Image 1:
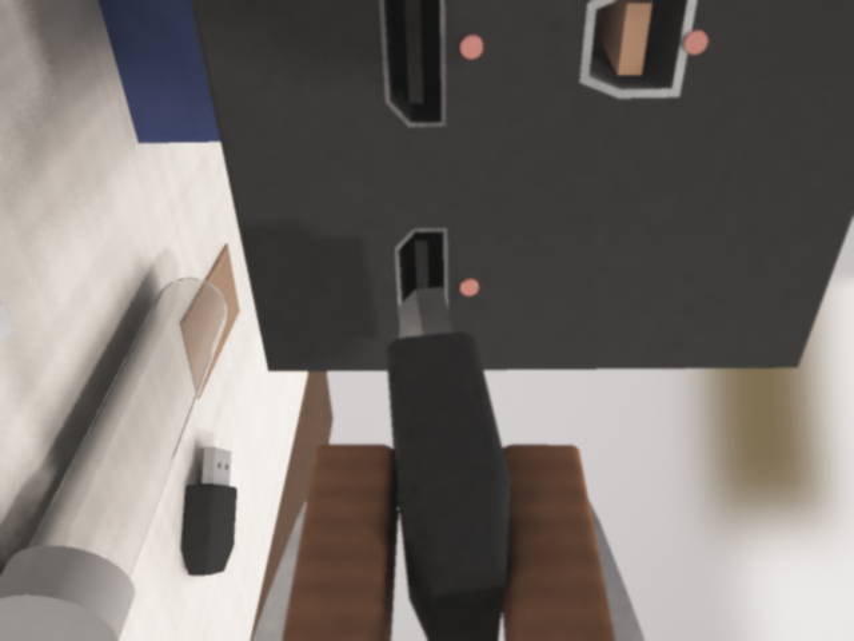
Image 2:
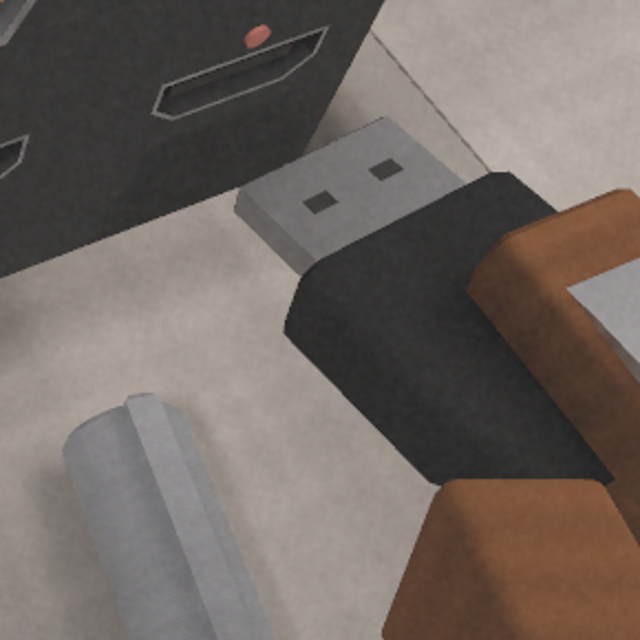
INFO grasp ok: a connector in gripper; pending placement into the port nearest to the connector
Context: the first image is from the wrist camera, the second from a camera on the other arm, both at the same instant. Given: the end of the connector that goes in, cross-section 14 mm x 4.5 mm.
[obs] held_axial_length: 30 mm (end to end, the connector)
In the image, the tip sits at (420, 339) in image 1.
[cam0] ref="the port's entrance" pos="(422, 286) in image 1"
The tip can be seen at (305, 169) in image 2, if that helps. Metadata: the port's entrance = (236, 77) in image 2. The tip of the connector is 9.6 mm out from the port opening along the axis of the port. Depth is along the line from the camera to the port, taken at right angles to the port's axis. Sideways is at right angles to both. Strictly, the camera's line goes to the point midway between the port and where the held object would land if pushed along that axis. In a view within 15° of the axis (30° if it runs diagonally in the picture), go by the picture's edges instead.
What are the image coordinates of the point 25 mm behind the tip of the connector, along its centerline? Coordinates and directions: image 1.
(457, 559)
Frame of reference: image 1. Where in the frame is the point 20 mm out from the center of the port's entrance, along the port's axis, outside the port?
(417, 411)
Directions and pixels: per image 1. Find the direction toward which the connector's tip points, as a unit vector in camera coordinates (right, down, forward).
[-0.12, -0.68, 0.73]
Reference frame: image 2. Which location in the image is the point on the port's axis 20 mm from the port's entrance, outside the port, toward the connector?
(390, 278)
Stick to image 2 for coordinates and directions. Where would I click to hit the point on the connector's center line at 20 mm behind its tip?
(508, 355)
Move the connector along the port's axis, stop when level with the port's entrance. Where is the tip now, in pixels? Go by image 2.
(235, 77)
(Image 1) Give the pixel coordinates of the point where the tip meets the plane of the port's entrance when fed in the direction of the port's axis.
(423, 285)
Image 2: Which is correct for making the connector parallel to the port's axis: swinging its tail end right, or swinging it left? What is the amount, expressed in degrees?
Left, 9°
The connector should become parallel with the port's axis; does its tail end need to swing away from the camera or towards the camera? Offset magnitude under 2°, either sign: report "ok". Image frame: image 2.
Away
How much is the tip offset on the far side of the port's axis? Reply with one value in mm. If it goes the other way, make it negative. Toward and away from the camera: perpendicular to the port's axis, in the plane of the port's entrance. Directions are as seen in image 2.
-0.1
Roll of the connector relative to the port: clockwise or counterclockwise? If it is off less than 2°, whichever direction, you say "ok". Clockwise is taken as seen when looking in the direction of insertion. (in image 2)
ok
